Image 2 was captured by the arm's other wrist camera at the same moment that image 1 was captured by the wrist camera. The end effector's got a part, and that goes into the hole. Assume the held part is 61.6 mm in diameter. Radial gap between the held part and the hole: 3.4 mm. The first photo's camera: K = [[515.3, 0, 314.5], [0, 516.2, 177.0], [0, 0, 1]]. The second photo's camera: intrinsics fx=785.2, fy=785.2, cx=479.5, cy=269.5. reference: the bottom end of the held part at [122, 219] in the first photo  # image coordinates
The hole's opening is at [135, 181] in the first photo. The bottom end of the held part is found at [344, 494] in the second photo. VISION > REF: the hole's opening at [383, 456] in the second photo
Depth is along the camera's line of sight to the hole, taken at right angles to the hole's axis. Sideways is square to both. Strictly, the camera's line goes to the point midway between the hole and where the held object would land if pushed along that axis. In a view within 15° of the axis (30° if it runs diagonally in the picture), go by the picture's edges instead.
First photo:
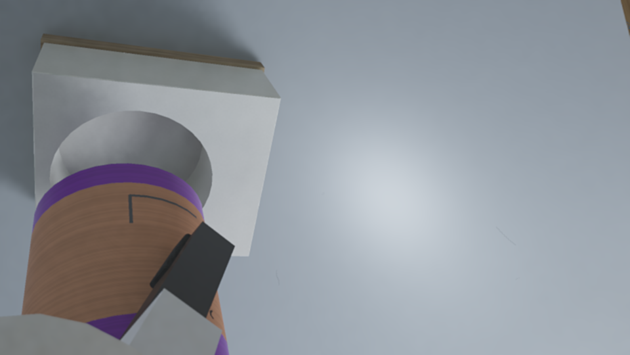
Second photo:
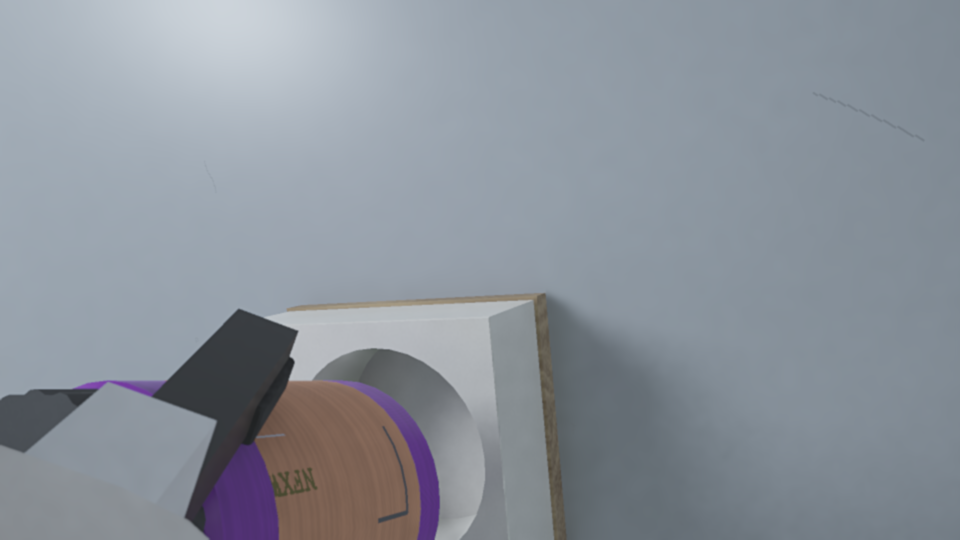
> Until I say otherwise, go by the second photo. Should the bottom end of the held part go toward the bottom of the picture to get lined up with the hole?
No

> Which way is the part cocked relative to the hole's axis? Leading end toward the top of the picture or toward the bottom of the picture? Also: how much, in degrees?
12 degrees down

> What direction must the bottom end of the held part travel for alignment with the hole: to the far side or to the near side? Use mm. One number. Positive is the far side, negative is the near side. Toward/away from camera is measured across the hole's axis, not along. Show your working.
The second photo: leading end at [344, 494], hole at [383, 456]
The first photo: leading end at [122, 219], hole at [135, 181]
Let g be the gap along the axis, d the offset away from the second photo's camera, and s the offset downward in the second photo
s ≈ 3.3 mm
In the second photo it looks 14.2 mm out along the axis: 0.57 g + 0.82 d - 0.01 s = 14.2
In the first photo it looks 14.4 mm out along the axis: 0.5 g - 0.34 d - 0.79 s = 14.4
Solving: g = 31.1 mm, d = -4.3 mm
So: 4.3
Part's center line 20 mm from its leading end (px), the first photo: [124, 258]
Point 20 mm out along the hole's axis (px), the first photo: [136, 206]
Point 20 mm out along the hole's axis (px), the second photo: [349, 477]
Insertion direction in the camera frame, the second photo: [0.39, -0.09, 0.92]
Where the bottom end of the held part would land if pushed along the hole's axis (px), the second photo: [399, 459]
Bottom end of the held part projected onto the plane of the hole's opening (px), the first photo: [122, 179]
